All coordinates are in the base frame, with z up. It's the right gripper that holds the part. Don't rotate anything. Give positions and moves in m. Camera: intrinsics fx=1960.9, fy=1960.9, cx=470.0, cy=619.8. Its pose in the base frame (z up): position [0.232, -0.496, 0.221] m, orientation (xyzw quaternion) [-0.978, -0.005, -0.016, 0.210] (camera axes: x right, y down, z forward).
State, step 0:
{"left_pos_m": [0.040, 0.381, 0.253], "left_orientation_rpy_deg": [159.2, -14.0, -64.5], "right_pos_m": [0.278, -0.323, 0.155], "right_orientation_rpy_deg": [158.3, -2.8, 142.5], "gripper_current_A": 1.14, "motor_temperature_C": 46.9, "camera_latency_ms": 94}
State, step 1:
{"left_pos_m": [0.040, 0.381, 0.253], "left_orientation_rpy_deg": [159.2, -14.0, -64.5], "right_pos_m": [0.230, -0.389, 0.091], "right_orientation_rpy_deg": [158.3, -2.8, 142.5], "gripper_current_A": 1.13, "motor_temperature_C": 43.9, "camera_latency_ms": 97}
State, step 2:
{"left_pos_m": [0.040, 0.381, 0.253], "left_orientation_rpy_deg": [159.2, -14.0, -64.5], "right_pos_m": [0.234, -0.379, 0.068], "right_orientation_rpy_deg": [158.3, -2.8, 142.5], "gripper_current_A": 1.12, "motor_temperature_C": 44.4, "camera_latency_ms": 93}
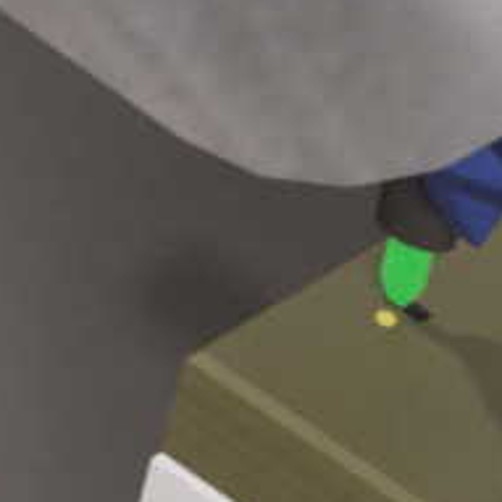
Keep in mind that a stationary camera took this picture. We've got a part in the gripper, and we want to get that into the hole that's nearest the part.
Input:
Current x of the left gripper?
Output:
0.040 m
